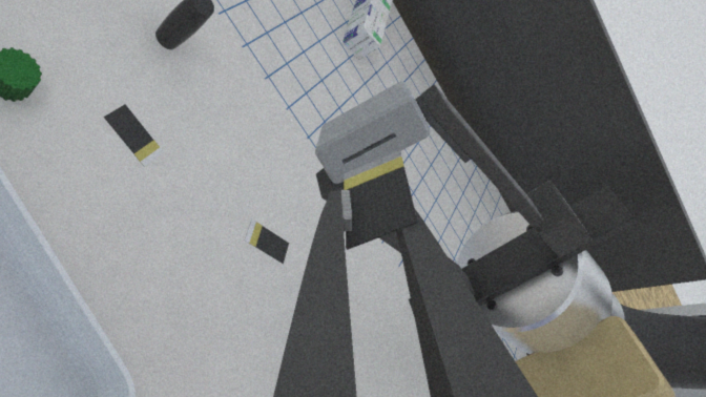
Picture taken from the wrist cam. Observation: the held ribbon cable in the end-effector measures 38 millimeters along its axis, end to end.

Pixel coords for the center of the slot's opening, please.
(368, 149)
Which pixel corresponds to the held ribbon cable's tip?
(372, 163)
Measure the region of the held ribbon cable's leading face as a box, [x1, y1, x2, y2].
[343, 150, 401, 176]
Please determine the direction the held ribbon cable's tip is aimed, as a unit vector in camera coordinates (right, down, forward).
[0.02, -0.53, 0.84]
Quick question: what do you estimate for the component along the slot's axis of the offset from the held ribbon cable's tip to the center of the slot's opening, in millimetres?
9.7 mm
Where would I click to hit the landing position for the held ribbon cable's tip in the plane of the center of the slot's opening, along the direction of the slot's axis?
(371, 154)
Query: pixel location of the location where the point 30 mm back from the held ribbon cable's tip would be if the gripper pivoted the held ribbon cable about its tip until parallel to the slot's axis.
(374, 200)
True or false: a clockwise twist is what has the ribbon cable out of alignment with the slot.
True
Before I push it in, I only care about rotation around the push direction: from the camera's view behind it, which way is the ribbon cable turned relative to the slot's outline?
Clockwise
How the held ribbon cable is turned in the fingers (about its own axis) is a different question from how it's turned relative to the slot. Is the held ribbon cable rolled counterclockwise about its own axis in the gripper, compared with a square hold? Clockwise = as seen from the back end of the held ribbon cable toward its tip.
yes
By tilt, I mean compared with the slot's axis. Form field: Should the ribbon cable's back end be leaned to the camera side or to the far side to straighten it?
The back end should be leaned 9° to the camera side.
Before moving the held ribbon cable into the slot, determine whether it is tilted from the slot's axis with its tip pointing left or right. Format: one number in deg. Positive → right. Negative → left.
-1
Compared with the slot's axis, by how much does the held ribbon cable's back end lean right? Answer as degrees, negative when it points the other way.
+1
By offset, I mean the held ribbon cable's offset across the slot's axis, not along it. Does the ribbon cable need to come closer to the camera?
Yes.
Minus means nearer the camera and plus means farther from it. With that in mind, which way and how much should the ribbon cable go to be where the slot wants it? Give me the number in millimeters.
-1.8 mm
